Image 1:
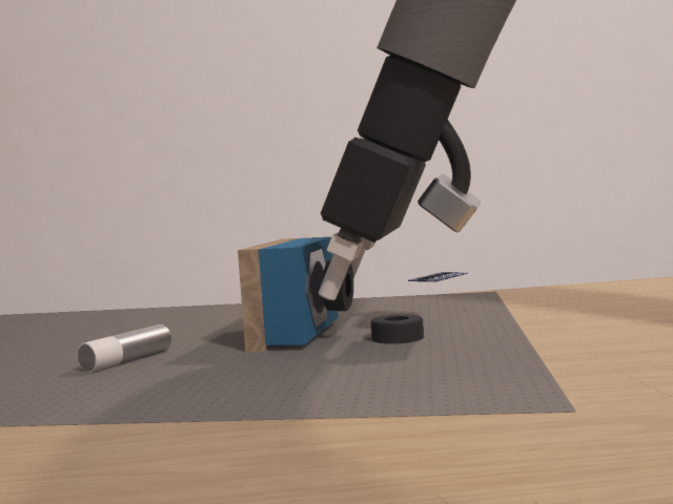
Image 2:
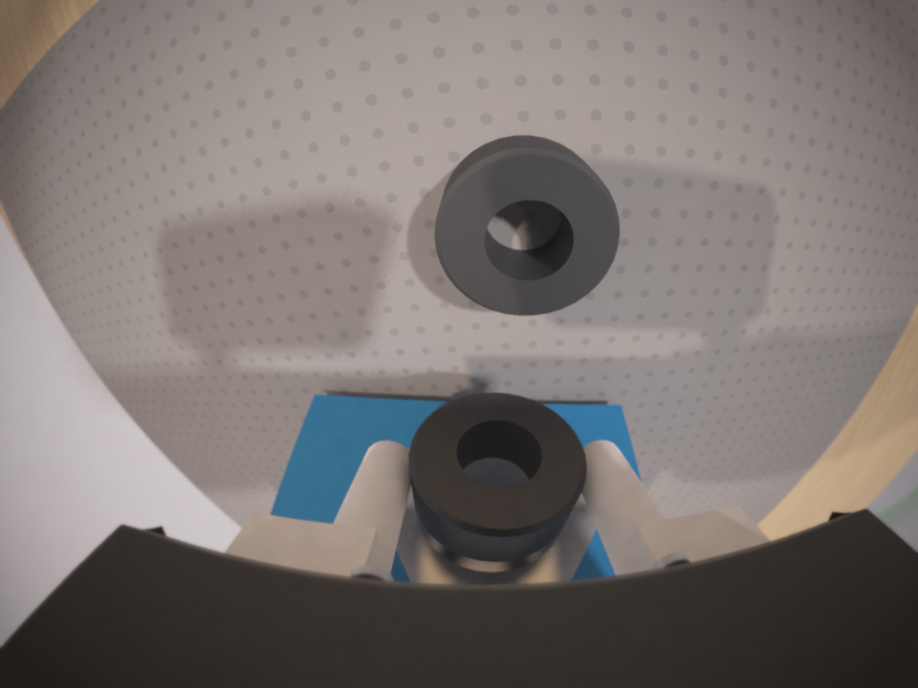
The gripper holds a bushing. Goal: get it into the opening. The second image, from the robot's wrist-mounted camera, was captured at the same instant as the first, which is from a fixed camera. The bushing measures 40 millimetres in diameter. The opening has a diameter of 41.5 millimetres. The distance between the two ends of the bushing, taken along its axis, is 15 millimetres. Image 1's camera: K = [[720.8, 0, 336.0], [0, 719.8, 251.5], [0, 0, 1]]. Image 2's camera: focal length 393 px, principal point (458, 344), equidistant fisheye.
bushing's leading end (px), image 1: (329, 285)
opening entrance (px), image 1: (318, 287)
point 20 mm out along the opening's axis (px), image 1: (343, 286)
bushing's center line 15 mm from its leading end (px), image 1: (347, 285)
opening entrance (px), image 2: (491, 499)
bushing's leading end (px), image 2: (493, 488)
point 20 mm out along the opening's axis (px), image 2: (496, 459)
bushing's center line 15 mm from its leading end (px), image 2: (499, 453)
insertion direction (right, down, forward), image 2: [0.01, 0.76, 0.65]
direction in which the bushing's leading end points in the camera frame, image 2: [-0.02, 0.79, 0.61]
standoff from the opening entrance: 8.5 mm
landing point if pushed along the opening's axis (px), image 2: (491, 503)
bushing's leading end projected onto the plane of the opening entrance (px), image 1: (318, 285)
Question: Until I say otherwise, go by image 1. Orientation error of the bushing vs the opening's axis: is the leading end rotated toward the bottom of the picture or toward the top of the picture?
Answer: up
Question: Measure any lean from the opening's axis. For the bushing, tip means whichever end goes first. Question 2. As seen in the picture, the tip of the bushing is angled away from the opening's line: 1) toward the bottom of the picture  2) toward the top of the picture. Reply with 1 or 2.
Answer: 2
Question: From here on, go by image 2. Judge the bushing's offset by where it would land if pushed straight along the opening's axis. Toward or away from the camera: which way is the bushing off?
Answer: Toward the camera
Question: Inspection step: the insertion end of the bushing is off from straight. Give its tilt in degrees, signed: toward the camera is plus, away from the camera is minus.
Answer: 3°
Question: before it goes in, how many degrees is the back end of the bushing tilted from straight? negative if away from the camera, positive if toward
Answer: -3°
